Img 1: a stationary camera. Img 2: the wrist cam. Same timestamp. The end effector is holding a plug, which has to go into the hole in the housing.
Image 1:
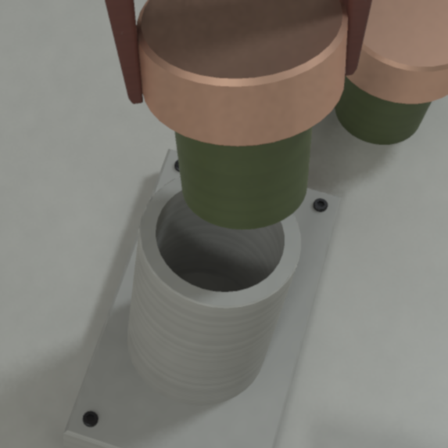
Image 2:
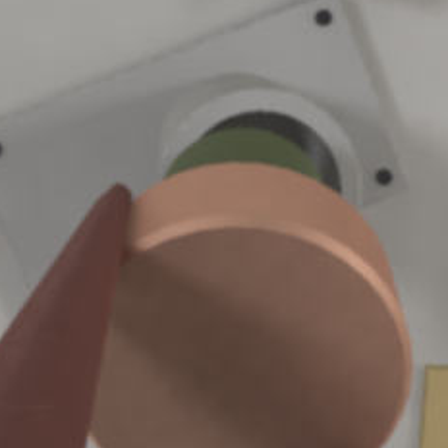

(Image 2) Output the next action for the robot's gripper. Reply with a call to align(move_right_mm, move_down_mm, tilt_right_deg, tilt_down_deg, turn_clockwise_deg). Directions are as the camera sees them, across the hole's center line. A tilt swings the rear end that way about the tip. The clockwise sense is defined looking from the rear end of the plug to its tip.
align(4.5, 0.8, 5, -14, 0)
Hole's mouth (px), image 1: (220, 235)
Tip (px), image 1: (244, 185)
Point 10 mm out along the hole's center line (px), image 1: (225, 212)
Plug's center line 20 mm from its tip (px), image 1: (242, 115)
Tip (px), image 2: (242, 206)
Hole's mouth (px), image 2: (260, 192)
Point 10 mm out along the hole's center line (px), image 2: (266, 203)
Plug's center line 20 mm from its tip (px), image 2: (241, 268)
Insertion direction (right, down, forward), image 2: [-0.08, -0.08, 0.99]
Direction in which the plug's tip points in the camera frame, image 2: [0.02, -0.32, 0.95]
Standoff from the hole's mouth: 16 mm
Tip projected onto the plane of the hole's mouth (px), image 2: (235, 188)
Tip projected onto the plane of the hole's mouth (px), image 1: (234, 224)
